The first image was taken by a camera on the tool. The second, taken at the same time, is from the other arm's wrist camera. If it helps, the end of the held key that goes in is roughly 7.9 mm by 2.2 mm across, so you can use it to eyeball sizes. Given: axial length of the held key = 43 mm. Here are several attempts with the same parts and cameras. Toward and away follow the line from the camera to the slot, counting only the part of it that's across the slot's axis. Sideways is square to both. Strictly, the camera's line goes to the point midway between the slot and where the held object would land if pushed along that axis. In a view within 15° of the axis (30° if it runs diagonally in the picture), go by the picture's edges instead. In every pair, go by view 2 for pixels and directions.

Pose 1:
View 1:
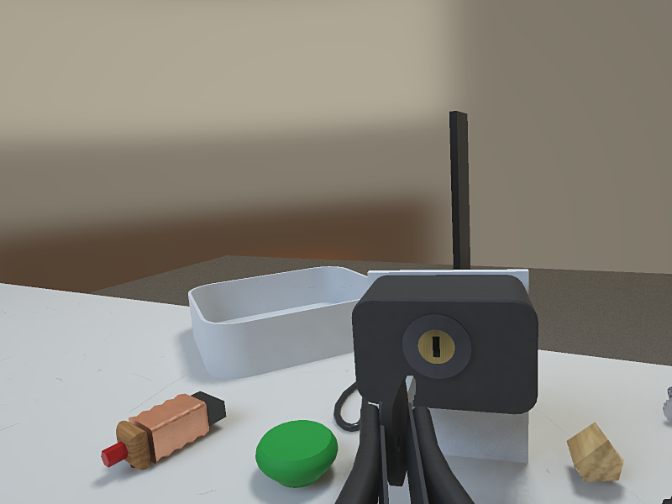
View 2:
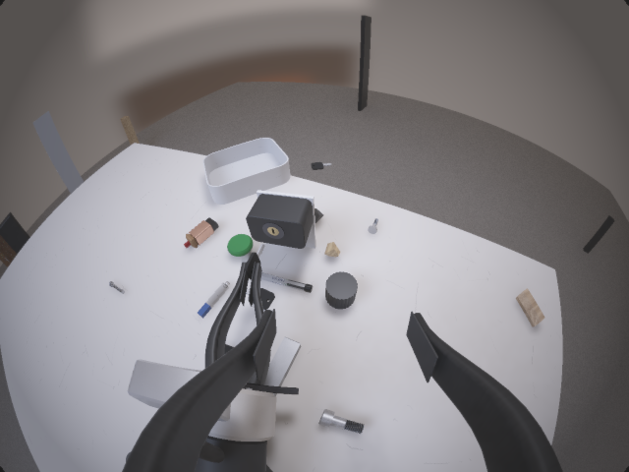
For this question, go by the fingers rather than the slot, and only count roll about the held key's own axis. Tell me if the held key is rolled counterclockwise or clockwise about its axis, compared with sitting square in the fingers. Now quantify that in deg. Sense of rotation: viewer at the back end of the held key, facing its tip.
Counterclockwise, 9 degrees
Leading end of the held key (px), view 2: (263, 244)
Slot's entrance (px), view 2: (273, 231)

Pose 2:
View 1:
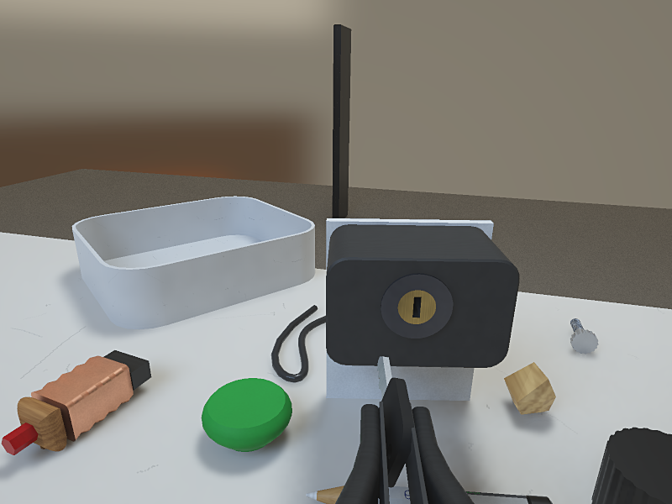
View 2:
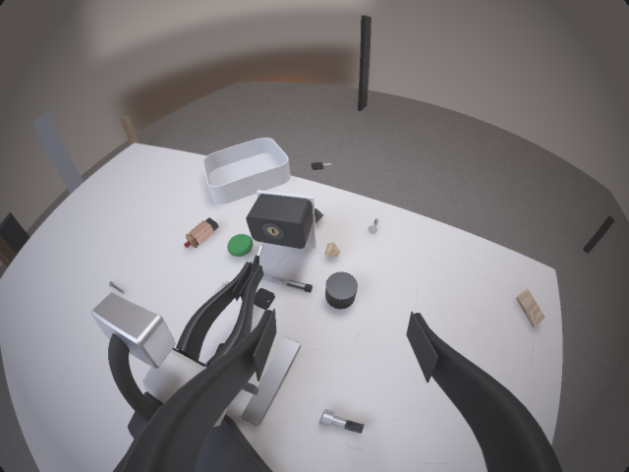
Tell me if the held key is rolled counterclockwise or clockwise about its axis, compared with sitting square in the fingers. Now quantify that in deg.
Clockwise, 14 degrees
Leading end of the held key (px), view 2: (262, 244)
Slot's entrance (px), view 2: (273, 231)
